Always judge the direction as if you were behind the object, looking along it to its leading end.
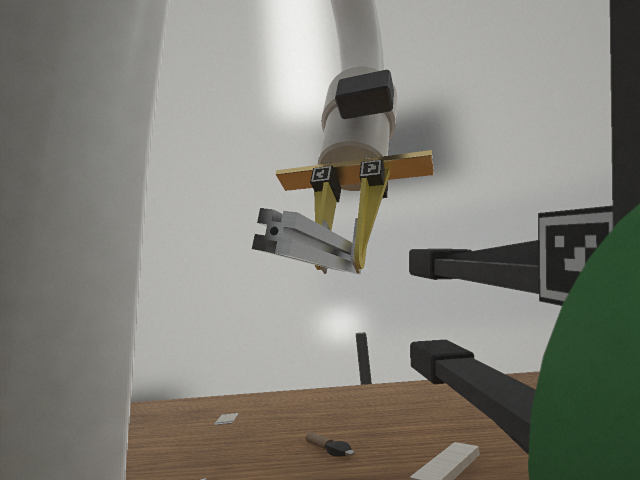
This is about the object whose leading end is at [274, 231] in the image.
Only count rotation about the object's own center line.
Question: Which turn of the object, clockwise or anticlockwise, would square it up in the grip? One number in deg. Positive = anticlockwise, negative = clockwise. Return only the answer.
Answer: -10.9
